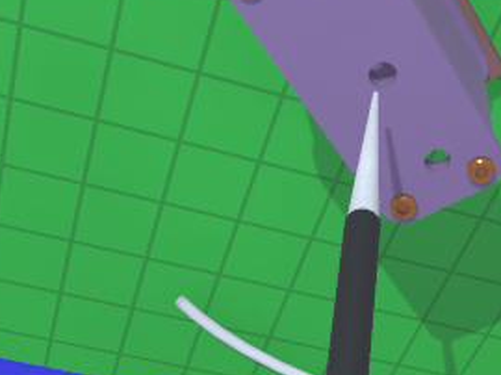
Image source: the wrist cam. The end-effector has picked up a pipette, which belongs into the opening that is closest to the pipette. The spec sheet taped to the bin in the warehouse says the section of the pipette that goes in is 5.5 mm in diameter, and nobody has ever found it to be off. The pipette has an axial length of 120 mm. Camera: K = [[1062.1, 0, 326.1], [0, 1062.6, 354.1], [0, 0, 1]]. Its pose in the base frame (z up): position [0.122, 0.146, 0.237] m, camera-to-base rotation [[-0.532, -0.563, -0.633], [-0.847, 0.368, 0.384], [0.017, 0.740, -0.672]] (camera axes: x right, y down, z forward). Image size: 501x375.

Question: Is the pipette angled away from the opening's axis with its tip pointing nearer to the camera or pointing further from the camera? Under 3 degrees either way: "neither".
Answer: neither
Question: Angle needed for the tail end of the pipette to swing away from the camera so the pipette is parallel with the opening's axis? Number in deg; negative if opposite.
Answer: 0
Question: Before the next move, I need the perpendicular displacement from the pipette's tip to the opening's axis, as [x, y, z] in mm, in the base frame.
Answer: [-1.6, -0.9, 0.1]
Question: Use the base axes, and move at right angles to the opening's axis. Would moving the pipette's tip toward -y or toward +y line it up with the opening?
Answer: -y
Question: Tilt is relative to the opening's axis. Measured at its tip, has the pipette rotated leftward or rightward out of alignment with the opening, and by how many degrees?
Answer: Rightward, 4°
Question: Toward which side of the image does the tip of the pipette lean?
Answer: Right
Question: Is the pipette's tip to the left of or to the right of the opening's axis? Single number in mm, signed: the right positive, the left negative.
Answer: -2
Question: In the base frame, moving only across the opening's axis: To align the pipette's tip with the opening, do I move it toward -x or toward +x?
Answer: -x
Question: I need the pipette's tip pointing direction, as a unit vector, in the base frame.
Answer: [-0.11, -0.05, -0.99]
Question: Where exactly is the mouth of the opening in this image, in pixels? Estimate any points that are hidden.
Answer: (382, 75)
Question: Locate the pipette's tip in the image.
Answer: (375, 94)
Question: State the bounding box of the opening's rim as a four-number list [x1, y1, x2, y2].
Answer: [368, 62, 397, 88]
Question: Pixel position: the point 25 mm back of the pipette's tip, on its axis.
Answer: (368, 165)
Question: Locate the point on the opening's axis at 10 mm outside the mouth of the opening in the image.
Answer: (383, 101)
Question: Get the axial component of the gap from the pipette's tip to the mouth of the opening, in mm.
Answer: 9
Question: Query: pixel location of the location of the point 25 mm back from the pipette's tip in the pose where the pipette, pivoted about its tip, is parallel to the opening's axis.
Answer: (377, 165)
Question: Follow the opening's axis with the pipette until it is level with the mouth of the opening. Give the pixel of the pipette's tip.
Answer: (375, 71)
